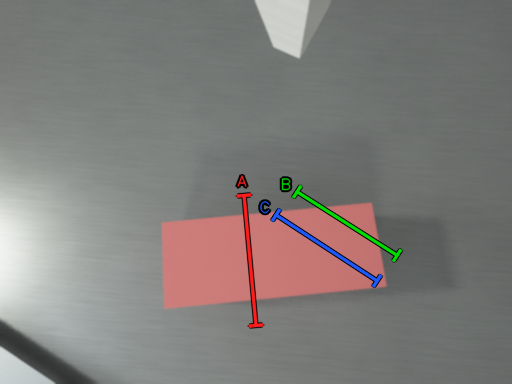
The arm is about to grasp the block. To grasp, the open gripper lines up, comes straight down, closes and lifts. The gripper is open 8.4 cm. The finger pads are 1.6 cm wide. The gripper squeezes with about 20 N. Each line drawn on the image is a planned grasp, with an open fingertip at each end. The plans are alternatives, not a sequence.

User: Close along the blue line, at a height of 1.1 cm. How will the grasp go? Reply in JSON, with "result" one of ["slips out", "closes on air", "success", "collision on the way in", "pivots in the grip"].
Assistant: {"result": "collision on the way in"}

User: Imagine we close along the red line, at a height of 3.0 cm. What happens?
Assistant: It's held firmly, and lifts cleanly.
